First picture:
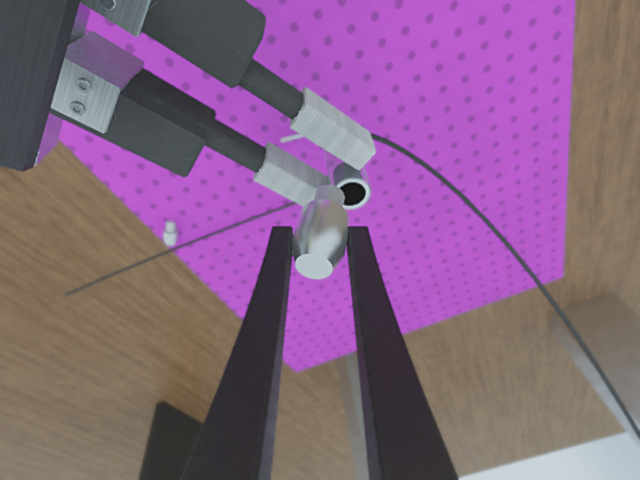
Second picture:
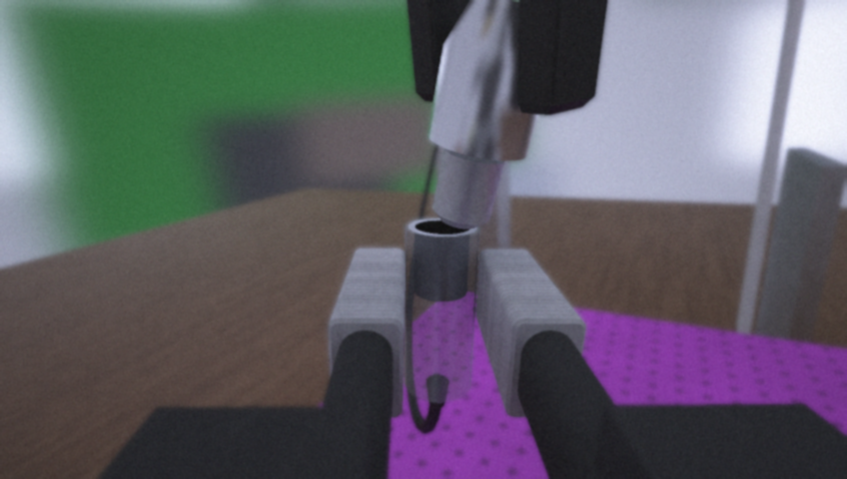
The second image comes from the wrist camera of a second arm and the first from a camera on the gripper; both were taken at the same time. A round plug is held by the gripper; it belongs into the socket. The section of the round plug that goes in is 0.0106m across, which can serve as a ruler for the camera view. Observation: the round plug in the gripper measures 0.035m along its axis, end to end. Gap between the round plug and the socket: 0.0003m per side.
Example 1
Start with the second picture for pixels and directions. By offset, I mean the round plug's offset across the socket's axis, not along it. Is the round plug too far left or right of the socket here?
right
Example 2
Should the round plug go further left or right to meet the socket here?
left
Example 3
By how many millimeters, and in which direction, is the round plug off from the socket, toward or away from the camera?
8 mm toward the camera
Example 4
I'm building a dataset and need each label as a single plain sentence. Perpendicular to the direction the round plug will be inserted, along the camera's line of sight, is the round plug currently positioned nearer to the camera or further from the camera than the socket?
It is positioned nearer to the camera.
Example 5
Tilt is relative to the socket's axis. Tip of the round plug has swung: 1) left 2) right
1
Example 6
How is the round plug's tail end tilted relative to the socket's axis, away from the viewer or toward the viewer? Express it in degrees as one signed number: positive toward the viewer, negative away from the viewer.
+9
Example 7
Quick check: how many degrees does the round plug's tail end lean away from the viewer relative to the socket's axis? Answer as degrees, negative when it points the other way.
-9
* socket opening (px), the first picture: [351, 194]
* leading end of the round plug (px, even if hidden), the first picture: [330, 194]
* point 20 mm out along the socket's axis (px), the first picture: [359, 229]
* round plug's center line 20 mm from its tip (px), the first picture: [321, 231]
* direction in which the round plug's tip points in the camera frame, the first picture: [0.16, -0.70, 0.70]
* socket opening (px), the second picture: [442, 227]
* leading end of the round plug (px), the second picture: [459, 219]
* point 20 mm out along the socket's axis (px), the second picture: [445, 125]
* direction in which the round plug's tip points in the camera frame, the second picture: [-0.17, 0.88, 0.44]
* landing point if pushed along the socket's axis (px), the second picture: [458, 239]
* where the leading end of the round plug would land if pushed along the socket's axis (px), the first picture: [329, 188]
